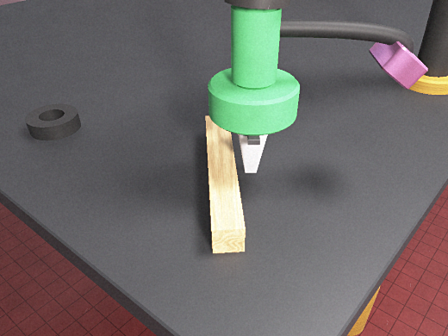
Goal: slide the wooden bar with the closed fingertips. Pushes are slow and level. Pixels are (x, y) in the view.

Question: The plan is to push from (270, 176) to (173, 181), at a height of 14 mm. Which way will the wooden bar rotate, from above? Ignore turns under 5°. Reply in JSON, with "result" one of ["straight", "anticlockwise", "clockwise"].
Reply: {"result": "clockwise"}
